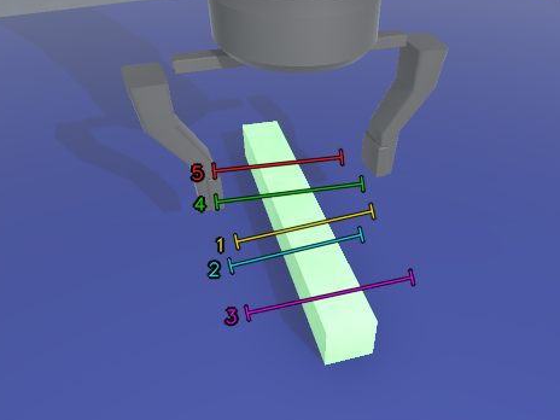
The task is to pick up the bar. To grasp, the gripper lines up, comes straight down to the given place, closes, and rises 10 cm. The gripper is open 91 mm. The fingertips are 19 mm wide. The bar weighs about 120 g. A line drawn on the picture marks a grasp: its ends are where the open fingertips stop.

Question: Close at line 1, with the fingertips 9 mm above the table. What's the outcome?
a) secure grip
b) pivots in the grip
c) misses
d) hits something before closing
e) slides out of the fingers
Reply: a
